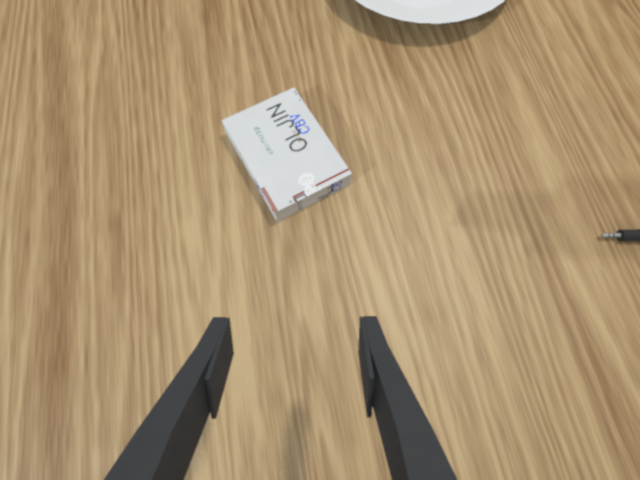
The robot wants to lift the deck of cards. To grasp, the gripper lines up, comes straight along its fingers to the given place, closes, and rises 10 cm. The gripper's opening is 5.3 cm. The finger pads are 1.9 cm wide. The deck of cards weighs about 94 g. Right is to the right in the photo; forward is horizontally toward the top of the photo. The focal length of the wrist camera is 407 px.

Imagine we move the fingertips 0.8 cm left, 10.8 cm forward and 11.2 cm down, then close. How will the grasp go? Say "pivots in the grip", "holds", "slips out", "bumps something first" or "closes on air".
slips out
